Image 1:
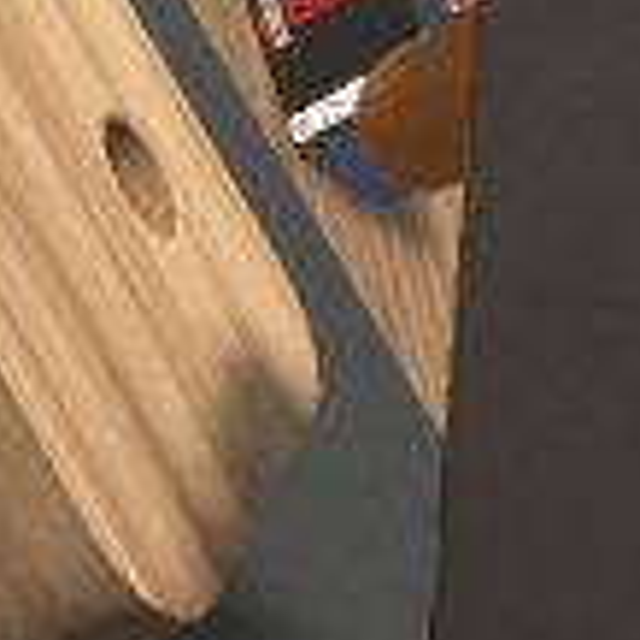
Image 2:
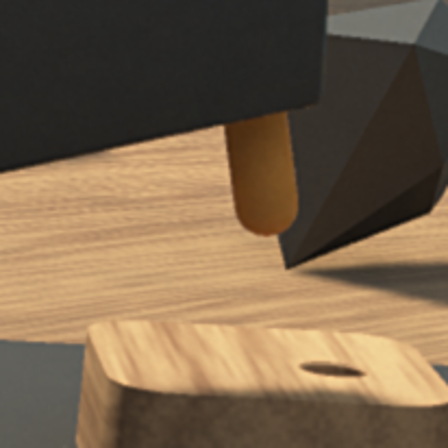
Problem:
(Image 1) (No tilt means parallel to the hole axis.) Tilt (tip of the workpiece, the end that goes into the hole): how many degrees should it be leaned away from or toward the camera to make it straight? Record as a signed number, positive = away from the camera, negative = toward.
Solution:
-13°
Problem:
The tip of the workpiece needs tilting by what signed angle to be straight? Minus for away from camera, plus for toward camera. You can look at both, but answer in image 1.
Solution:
+13°
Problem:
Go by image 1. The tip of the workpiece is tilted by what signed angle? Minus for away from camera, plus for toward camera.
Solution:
-13°
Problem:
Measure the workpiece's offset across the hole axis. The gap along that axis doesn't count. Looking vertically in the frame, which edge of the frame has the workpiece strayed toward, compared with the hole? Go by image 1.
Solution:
The bottom edge
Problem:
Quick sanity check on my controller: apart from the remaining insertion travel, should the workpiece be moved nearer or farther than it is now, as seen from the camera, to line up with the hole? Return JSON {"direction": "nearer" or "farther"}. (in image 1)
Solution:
{"direction": "farther"}
